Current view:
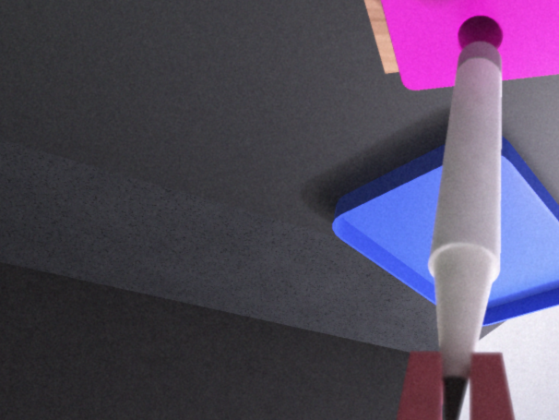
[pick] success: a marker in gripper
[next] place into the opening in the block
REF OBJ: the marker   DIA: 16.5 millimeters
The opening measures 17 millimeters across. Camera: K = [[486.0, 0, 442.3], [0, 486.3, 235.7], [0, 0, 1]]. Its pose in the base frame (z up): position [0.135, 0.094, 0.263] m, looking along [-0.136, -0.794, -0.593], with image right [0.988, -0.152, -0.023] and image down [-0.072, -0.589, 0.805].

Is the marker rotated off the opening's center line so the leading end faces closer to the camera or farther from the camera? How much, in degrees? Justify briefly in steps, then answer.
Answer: If it were straight, the marker would be seen about 34° from end-on
It's seen about 26° from end-on
Its tail end leans 34 - 26 = 8° closer to the camera, so its leading end points farther from the camera
Final answer: farther, 8°
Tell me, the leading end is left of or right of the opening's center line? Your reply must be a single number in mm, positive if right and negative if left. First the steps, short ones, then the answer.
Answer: Leading end at [479, 62], opening at [479, 37]
Gap along the axis ≈ 13.0 mm
Pushed straight in, it lands at [478, 42]
Its miss has a component of 0.5 px left
Scale that way ≈ 2.59 px/mm
Offset = 0.5 / 2.59 = 0.2 mm
Final answer: -0.2
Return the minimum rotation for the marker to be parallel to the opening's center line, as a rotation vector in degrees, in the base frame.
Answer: [8, 3, 0]
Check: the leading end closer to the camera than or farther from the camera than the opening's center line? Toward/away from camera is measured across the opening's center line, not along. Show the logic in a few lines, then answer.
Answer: Leading end at [479, 62], opening at [479, 37]
Gap along the axis ≈ 13.0 mm
Pushed straight in, it lands at [478, 42]
Its miss has a component of 5.3 px farther from the camera
Scale that way ≈ 2.36 px/mm
Offset = 5.3 / 2.36 = 2.2 mm
Final answer: farther
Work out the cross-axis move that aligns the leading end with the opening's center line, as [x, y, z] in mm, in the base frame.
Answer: [0.3, 2.2, 0.0]
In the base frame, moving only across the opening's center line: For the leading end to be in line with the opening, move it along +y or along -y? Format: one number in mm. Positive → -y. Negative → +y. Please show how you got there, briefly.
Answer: Move right ≈ 0.2 mm, along [1.00, -0.06, 0.00]
Move farther from the camera ≈ -2.2 mm, along [-0.06, -1.00, 0.00]
y: 0.2 × -0.06 + -2.2 × -1.0 = 2.2 mm
Final answer: -2.2
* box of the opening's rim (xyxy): [457, 16, 501, 56]
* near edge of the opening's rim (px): [478, 16]
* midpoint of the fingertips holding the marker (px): [456, 367]
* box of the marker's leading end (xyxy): [460, 43, 499, 80]
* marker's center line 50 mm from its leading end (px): [473, 138]
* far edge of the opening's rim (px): [480, 56]
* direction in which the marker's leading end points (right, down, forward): [0.09, -0.71, 0.70]
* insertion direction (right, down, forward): [0.02, -0.80, 0.59]
